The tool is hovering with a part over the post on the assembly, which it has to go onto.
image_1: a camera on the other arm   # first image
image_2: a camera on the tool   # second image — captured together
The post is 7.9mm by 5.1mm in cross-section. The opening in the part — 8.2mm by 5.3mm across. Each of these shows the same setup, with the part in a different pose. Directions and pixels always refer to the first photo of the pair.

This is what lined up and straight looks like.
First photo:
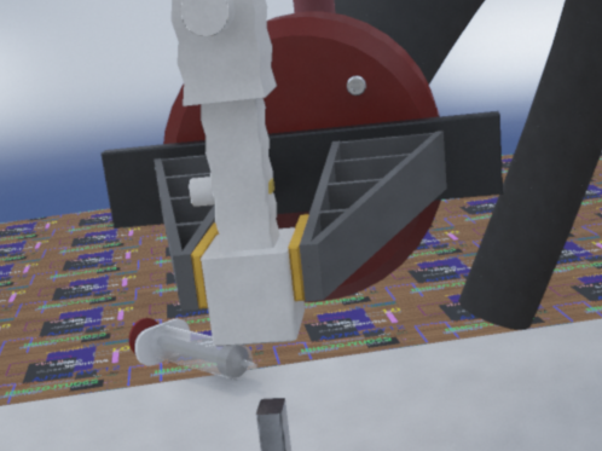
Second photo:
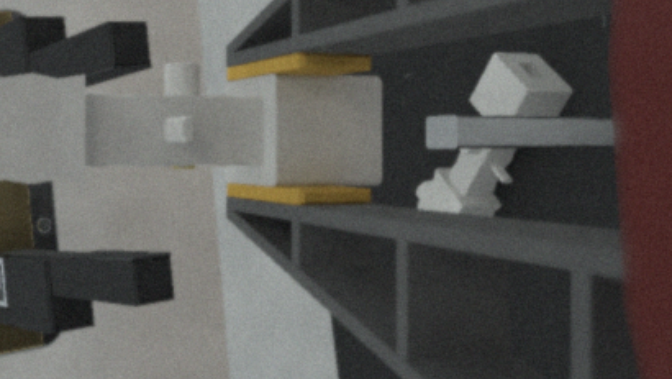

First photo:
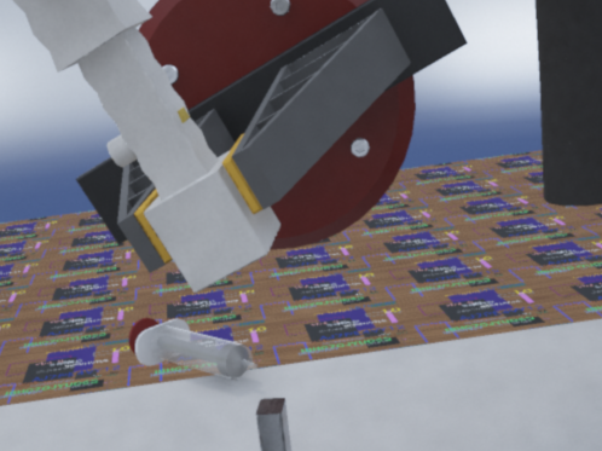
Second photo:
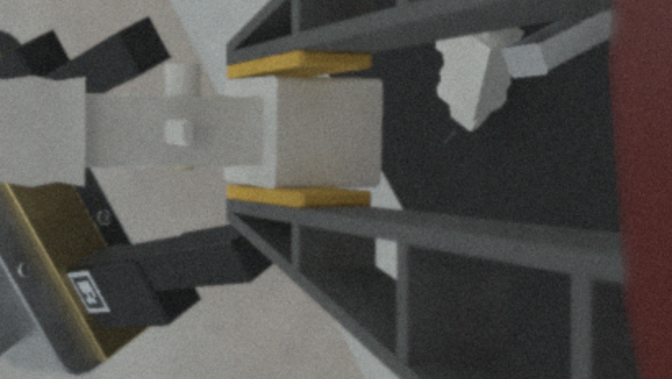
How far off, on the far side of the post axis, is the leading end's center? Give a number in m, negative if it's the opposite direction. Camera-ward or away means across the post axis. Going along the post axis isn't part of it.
-0.0038
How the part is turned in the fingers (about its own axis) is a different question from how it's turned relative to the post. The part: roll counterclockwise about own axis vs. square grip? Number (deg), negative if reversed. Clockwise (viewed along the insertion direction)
-2
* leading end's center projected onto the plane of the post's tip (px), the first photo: (259, 415)
